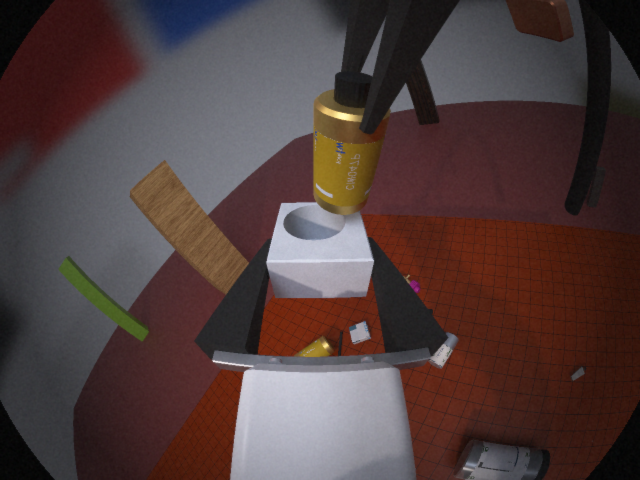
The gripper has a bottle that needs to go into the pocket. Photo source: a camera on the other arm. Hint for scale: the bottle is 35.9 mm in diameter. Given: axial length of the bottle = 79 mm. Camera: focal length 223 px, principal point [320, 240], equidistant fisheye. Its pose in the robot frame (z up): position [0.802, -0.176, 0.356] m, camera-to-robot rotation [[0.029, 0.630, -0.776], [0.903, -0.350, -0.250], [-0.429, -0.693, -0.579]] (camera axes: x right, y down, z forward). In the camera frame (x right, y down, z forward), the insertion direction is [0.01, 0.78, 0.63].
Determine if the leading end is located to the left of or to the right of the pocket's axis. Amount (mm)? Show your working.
Leading end at [340, 195], pocket at [314, 220]
Gap along the axis ≈ 14.4 mm
Pushed straight in, it lands at [339, 213]
Its miss has a component of 25.6 px right
Scale that way ≈ 1.47 px/mm
Offset = 25.6 / 1.47 = 17.4 mm
=> 17.4 mm right
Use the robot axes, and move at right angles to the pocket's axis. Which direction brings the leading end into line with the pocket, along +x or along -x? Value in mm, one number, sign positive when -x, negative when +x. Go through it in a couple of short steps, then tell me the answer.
Move right ≈ -17.3 mm, along [0.06, 0.91, -0.42]
Move to the far side ≈ -9.2 mm, along [-1.00, 0.06, -0.03]
x: -17.3 × 0.06 + -9.2 × -1.0 = 8.2 mm
=> -8.2
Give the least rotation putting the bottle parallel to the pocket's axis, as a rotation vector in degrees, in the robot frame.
[1, -18, 9]
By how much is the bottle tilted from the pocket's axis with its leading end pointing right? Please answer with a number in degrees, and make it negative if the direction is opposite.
-2
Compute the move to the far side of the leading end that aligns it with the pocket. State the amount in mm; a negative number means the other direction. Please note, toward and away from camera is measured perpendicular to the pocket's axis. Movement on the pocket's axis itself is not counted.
-9.2
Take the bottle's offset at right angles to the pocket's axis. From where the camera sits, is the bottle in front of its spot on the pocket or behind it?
behind
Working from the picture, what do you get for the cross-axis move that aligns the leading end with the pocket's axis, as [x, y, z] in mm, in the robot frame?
[8.1, -16.2, 7.5]
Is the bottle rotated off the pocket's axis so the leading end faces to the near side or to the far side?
far side
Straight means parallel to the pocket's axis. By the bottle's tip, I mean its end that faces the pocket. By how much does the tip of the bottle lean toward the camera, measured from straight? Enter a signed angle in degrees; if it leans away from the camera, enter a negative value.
-20°
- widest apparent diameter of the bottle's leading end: 48 px
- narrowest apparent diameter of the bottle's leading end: 35 px
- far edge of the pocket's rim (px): [315, 205]
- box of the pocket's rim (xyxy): [283, 205, 345, 240]
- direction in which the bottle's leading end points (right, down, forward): [-0.02, 0.51, 0.86]
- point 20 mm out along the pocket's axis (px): [313, 193]
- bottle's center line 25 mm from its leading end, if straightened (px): [342, 159]
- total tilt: 20°
